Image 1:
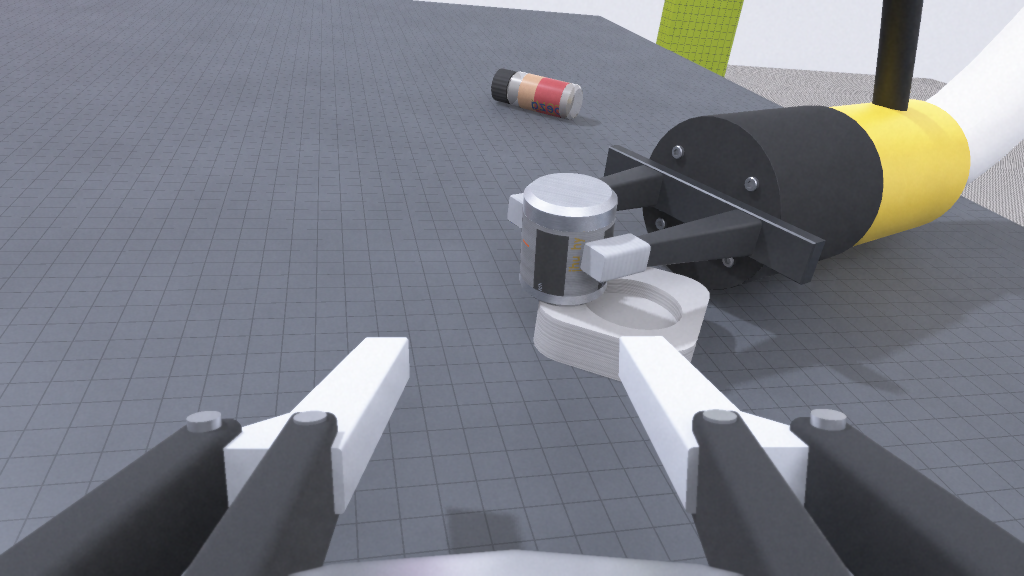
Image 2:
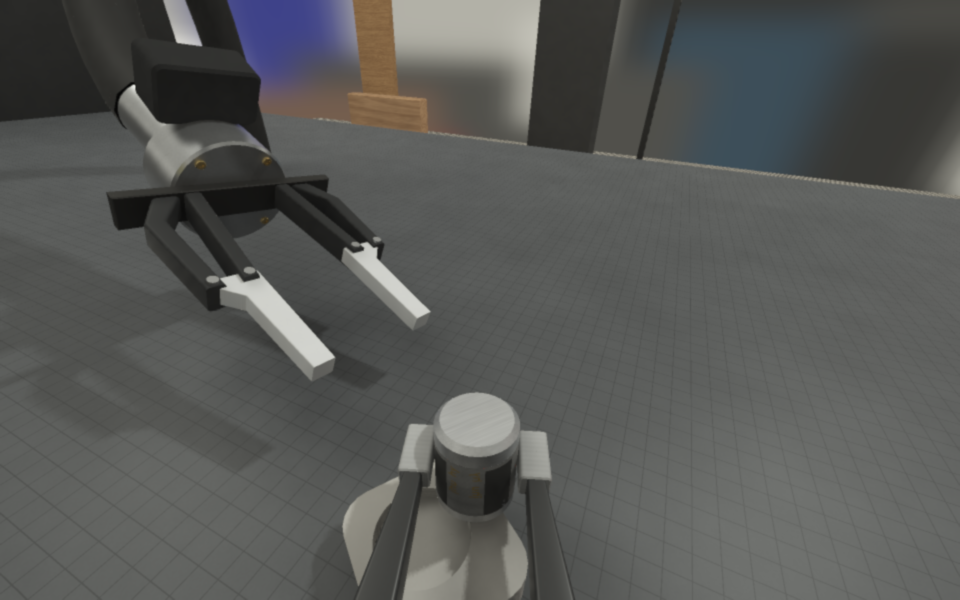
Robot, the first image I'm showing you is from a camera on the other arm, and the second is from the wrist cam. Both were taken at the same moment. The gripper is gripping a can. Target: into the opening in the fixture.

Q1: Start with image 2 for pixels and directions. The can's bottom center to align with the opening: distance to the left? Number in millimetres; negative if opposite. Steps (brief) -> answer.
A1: Bottom at [474, 488], opening at [422, 533]
Gap along the axis ≈ 1.4 mm
Pushed straight in, it lands at [474, 490]
Its miss has a component of 52.9 px to the right
Scale that way ≈ 2.83 px/mm
Offset = 52.9 / 2.83 = 18.7 mm
Final answer: +18.7
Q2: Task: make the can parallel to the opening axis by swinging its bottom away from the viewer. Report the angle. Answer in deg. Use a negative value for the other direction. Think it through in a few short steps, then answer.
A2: If it were straight, the can would be seen about 32° from end-on
It's seen about 37° from end-on
Its tail end leans 37 - 32 = 5° away from the viewer, so its bottom points toward the viewer
Final answer: +5
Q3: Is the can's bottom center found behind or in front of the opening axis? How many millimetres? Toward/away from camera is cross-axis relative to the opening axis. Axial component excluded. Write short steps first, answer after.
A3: Image 2: bottom at [474, 488], opening at [422, 533]
Image 1: bottom at [562, 285], opening at [632, 302]
Let g be the gap along the axis, d the offset away from image 2's camera, and s the offset to the right in image 2
s ≈ 18.7 mm
In image 2 it looks 11.0 mm out along the axis: 0.45 g + 0.88 d - 0.12 s = 11.0
In image 1 it looks 0.5 mm out along the axis: 0.88 g - 0.4 d + 0.26 s = 0.5
Solving: g = 1.5 mm, d = 14.3 mm
Final answer: 14.3 mm behind
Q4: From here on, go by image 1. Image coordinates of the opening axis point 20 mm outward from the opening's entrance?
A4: [644, 247]
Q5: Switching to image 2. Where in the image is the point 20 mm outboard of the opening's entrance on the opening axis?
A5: [419, 500]
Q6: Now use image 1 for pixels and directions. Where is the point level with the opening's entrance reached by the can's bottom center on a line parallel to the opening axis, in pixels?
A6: [561, 289]
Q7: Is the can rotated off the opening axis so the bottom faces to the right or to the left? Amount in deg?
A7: 4 degrees right
